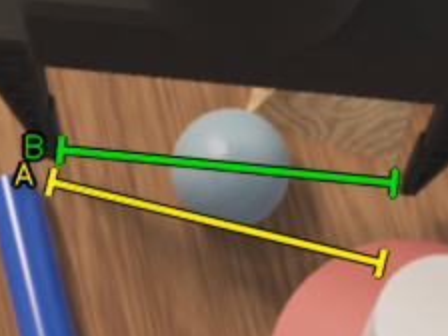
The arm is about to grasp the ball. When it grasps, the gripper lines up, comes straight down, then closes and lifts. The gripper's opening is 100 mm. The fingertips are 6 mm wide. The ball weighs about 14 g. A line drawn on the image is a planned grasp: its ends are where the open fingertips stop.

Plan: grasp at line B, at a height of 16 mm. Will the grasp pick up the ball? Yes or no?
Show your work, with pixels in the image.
Open fingertips: [60, 149] and [393, 182]
Way in: clear.
The fingers overlap it by 19 mm from their tips.
Width at the pads: 34 mm
Once gripped, the pads press on it head-on.
Weight: about 14 g
Center of mass: [230, 169], 1 mm horizontally from the middle of where it's gripped
The pads can hold that.
Answer: Yes
